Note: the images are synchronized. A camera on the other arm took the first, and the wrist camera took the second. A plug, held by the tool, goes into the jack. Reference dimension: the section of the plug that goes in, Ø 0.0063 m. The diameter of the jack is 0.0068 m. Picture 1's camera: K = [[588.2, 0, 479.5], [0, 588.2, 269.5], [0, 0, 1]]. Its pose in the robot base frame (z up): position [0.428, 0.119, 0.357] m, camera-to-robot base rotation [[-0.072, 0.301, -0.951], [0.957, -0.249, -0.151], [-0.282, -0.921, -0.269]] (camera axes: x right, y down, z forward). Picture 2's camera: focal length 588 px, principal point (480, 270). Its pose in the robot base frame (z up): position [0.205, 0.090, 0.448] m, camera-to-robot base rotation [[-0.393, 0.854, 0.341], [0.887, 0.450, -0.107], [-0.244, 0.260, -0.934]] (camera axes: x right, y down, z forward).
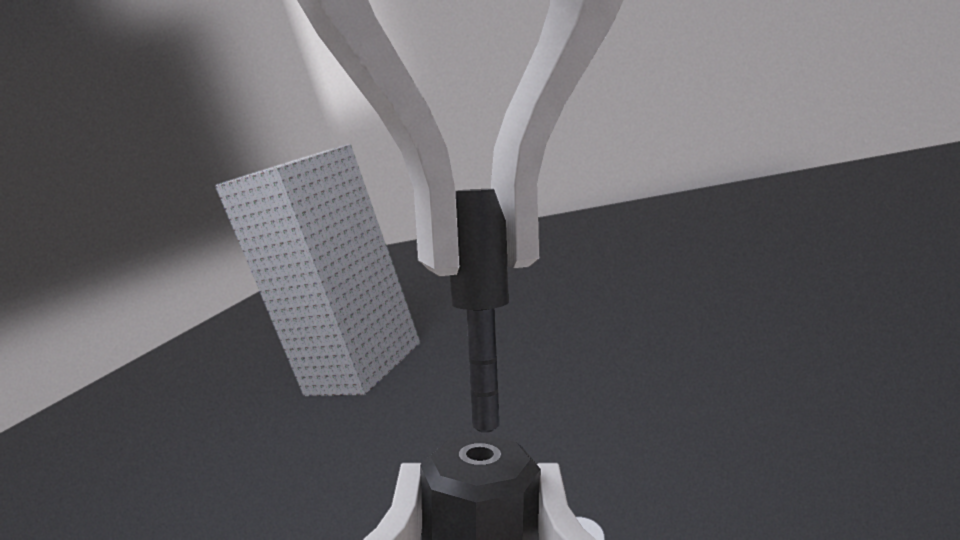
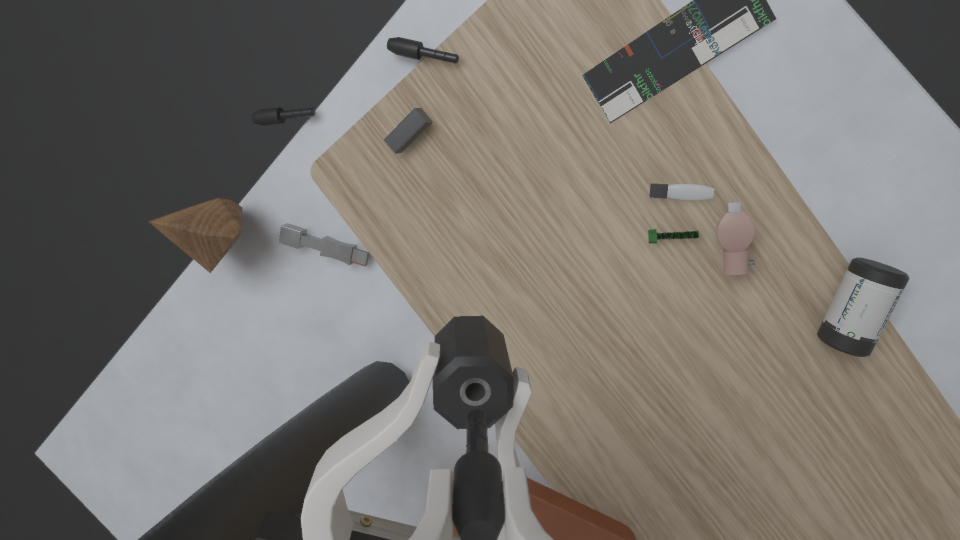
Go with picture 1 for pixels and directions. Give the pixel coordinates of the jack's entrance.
(479, 453)

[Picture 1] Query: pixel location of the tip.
(486, 428)

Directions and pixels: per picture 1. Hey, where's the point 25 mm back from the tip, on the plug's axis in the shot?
(481, 324)

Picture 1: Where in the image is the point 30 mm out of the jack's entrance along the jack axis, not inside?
(480, 335)

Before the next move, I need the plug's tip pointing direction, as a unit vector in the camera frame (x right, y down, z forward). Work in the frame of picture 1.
[0.05, 0.98, 0.18]

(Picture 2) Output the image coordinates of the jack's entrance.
(475, 391)

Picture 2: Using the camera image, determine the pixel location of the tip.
(476, 417)

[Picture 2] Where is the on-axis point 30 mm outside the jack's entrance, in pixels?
(480, 443)

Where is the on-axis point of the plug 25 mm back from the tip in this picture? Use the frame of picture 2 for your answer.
(477, 461)

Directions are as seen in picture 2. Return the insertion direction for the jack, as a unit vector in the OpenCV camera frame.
[-0.05, -0.29, 0.96]

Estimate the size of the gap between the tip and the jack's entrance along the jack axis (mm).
8.7

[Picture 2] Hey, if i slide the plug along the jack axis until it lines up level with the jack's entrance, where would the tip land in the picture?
(475, 403)

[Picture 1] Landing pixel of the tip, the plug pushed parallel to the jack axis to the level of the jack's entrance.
(485, 462)

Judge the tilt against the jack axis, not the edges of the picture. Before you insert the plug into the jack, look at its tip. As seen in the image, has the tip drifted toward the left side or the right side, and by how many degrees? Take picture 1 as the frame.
The right side, 3 degrees

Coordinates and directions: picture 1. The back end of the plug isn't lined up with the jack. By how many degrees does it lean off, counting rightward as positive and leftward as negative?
-3°

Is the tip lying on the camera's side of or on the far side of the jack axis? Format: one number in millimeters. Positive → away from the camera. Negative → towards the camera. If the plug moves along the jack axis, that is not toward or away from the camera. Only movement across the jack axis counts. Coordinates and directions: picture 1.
-4.0

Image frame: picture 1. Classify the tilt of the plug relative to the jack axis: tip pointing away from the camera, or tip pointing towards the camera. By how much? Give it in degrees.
2 degrees towards
